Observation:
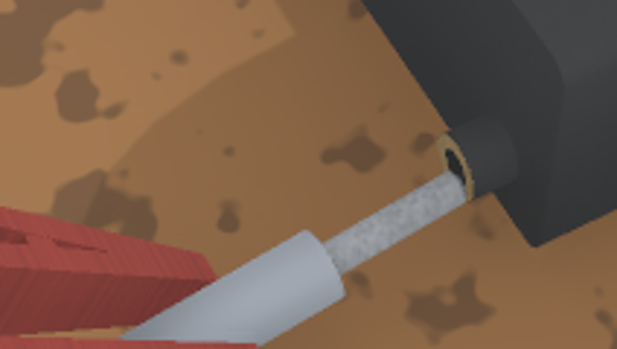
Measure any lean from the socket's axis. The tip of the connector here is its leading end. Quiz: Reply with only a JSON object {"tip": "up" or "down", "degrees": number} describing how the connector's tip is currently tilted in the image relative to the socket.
{"tip": "up", "degrees": 5.1}
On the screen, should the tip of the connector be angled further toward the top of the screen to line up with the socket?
No
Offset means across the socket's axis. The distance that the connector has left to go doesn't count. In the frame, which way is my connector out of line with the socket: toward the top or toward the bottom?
bottom
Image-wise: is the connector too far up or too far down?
Too far down
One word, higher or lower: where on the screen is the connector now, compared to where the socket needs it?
lower
